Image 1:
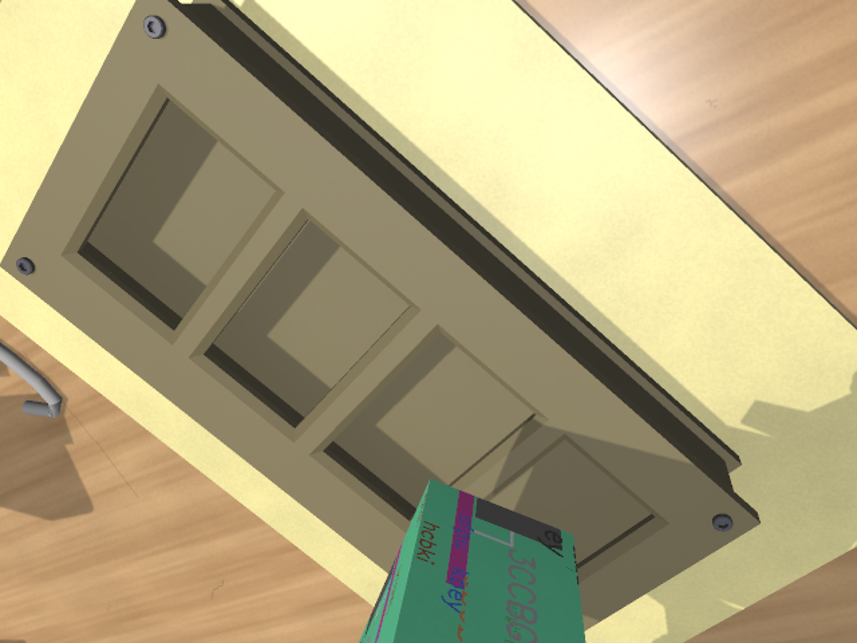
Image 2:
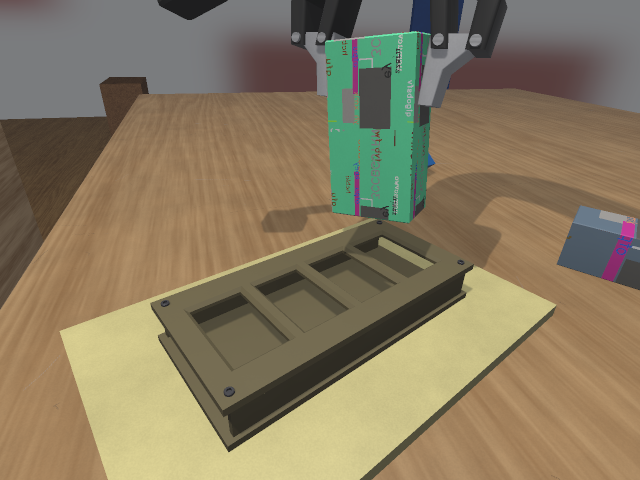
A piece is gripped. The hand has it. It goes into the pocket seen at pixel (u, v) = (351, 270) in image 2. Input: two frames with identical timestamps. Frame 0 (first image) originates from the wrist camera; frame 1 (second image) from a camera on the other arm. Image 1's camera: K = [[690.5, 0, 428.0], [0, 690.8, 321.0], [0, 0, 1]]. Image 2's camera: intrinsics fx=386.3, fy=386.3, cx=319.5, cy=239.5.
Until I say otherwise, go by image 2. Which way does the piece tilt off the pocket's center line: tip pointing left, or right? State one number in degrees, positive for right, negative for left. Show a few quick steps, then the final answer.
Tip at (378, 210)
50 mm back along its center line: (379, 116)
If it were straight, that would be at (388, 118)
The difference has a component of 9.4 px left
At about 2.02 px/mm, that's 9.4 / 2.02 = 4.7 mm
Its back end leans asin(4.7 / 50) = 5° that way, so its tip points right
Final answer: +5
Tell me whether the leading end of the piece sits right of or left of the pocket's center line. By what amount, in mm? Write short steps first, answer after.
Tip at (378, 210), pocket at (351, 270)
Gap along the axis ≈ 32.9 mm
Pushed straight in, it lands at (373, 260)
Its miss has a component of 20.6 px right
Scale that way ≈ 1.73 px/mm
Offset = 20.6 / 1.73 = 11.9 mm
Final answer: Right, 11.9 mm
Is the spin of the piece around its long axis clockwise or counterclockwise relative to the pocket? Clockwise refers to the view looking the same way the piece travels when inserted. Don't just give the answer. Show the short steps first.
Across its tip, its midline runs from (344, 206) to (416, 215)
Matched to the pocket, that would run from (351, 202) to (409, 219)
So it's rolled about 20° counterclockwise
Final answer: Counterclockwise
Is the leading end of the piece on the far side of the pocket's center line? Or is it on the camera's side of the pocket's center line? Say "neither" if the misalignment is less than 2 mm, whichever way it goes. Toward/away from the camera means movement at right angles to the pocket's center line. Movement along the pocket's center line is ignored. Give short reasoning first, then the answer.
Image 2: tip at (378, 210), pocket at (351, 270)
Image 1: tip at (456, 596), pocket at (422, 438)
Let g be the gap along the axis, d the offset away from image 2's camera, and s the offset to the right in image 2
s ≈ 11.9 mm
In image 2 it looks 34.6 mm out along the axis: 0.84 g + 0.55 d - 0.02 s = 34.6
In image 1 it looks 16.6 mm across the axis (right is positive): 0.94 d + 0.35 s = 16.6
Solving: g = 32.8 mm, d = 13.2 mm
Final answer: Far side
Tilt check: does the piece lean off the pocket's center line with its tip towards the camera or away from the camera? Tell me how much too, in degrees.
Towards, 5°
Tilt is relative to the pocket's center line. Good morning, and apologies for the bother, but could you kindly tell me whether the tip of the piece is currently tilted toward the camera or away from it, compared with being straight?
Toward
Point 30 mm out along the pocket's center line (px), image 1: (387, 528)
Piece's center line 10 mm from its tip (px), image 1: (451, 636)
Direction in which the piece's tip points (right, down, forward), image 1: [0.12, -0.33, 0.94]
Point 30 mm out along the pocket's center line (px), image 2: (355, 223)
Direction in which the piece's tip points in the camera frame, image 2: [0.05, 0.92, 0.39]
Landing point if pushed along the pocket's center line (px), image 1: (481, 486)
